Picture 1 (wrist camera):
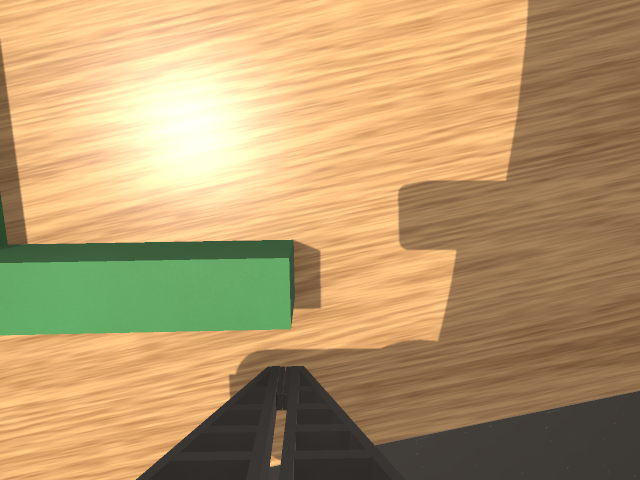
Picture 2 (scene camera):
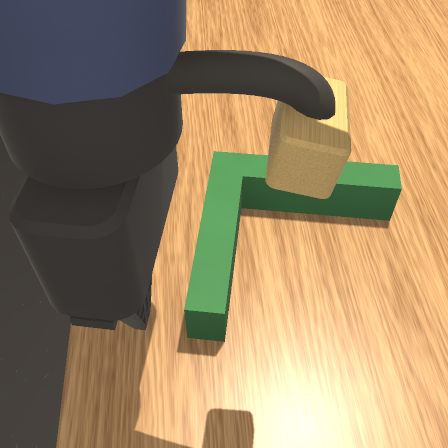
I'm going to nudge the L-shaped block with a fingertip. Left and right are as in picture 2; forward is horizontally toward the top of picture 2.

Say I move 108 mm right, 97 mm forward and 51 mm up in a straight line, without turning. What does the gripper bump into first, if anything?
The L-shaped block
